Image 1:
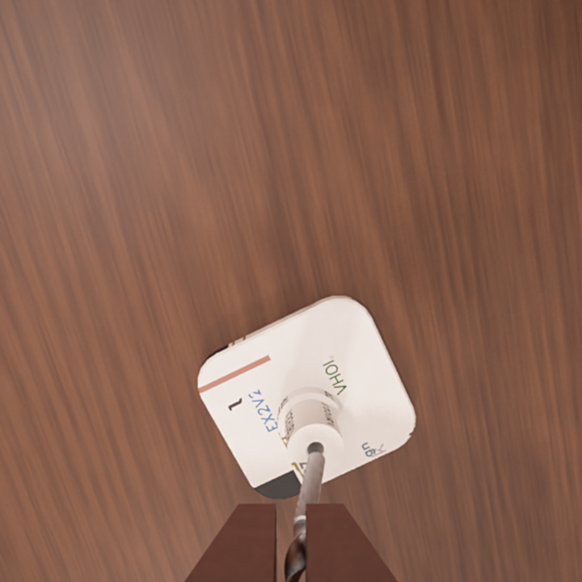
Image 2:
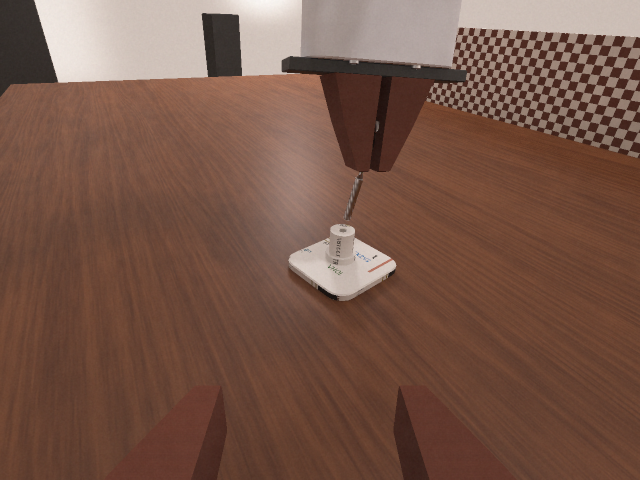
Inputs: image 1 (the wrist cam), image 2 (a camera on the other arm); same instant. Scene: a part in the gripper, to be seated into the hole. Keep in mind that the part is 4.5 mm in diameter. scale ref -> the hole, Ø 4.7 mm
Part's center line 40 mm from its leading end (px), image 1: (294,572)
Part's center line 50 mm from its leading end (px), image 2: (371,139)
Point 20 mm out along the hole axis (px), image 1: (325,493)
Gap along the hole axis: 9.1 mm
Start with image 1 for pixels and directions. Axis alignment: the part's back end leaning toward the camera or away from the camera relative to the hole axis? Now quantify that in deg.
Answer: Toward, 3.0 degrees
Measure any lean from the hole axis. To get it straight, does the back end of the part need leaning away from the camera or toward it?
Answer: Away from the camera
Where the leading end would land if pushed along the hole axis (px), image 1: (313,441)
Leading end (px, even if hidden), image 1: (316,459)
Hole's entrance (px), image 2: (342,229)
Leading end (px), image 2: (346,219)
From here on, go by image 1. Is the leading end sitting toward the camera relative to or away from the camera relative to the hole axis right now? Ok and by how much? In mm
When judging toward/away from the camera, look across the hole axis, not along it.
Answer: Toward, 2.8 mm
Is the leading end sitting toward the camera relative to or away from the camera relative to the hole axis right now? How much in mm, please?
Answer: Toward, 2.8 mm
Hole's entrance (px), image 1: (315,450)
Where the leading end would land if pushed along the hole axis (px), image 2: (345,231)
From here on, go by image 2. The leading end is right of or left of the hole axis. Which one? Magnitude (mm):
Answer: Right, 1.8 mm
